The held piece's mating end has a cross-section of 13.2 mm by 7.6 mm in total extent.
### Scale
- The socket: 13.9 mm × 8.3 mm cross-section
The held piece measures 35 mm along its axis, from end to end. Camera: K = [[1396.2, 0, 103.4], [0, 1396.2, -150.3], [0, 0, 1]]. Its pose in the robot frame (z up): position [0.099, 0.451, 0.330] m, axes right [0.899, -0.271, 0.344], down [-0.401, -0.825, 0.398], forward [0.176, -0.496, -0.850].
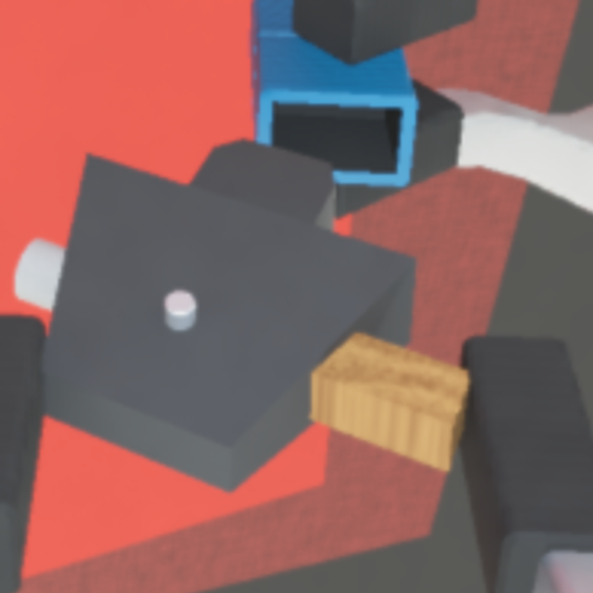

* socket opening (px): (335, 138)
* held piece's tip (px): (286, 170)
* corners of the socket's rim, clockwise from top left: (272, 101), (403, 107), (396, 174), (268, 168)
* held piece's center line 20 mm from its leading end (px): (207, 305)
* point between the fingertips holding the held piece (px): (250, 366)
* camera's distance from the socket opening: 15.6 cm
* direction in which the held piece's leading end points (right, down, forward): [0.47, -0.45, 0.76]
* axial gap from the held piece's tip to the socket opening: 7.0 mm
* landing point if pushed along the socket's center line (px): (283, 134)
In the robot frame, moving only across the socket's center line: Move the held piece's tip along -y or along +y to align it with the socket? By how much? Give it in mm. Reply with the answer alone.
1.6 mm -y
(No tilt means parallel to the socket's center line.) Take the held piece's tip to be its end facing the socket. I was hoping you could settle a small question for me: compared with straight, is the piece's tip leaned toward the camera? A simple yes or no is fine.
Yes
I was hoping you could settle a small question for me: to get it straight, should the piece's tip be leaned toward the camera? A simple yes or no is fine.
No
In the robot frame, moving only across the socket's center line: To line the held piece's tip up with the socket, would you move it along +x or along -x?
+x
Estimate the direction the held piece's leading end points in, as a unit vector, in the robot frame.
[0.73, -0.13, -0.67]
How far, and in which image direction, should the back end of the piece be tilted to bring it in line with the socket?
25° to the right
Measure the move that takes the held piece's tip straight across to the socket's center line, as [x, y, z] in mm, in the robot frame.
[4.8, -1.6, 2.3]
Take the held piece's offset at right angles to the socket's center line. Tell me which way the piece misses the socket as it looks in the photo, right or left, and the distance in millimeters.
Left, 5.5 millimeters
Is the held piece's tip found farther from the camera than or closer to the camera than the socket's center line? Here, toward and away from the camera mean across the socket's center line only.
closer
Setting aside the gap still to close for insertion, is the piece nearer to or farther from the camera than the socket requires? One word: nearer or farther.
nearer
